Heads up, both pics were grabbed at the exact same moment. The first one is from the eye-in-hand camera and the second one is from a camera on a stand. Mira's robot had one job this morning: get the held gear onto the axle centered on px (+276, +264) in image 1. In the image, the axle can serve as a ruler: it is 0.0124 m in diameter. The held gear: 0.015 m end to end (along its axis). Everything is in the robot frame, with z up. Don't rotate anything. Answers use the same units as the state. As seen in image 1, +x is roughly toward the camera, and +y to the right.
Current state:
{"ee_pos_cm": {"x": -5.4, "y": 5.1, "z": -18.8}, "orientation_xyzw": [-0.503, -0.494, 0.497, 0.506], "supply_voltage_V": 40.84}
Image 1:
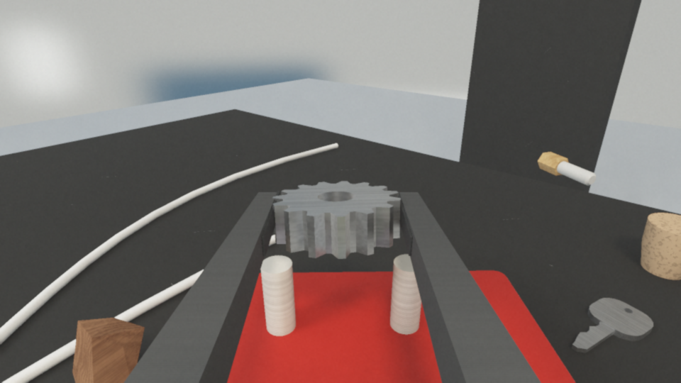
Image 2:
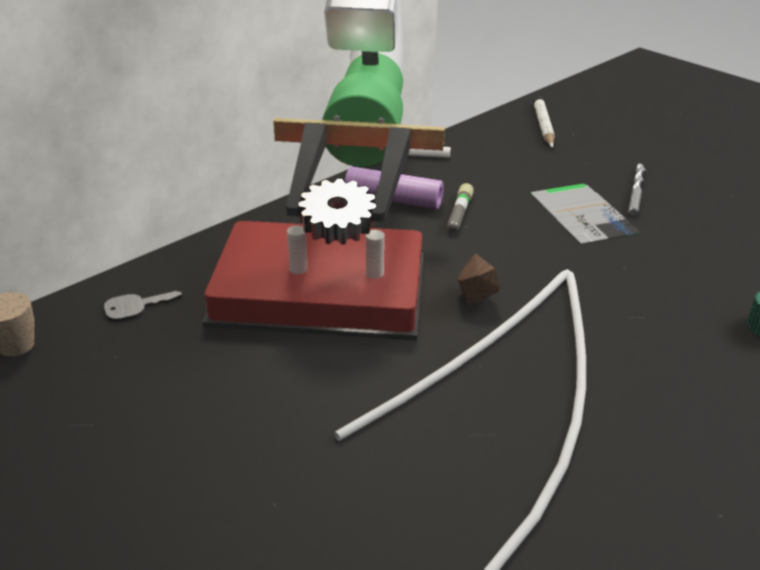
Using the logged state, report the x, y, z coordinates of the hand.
{"x": -5.4, "y": 5.1, "z": -18.8}
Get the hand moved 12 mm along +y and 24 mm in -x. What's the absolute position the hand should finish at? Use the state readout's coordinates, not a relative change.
{"x": -7.8, "y": 6.3, "z": -18.8}
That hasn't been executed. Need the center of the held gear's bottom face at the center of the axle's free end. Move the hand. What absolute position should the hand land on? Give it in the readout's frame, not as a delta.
{"x": -5.0, "y": 2.7, "z": -20.0}
